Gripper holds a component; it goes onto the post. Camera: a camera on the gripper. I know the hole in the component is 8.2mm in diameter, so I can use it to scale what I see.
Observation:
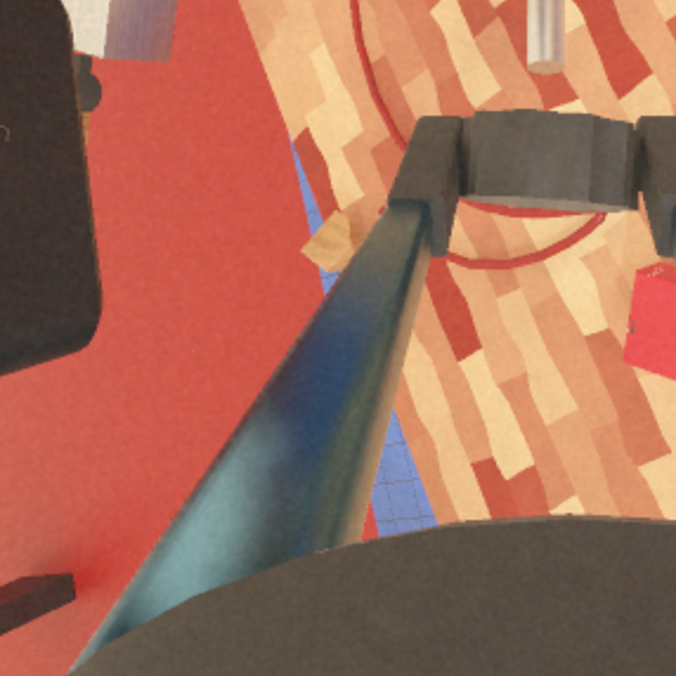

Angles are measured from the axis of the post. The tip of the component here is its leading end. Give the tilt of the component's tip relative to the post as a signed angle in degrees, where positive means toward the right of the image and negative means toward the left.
+4.4°
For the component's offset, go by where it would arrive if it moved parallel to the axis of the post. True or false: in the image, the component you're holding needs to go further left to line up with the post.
True
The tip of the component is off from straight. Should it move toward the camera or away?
away
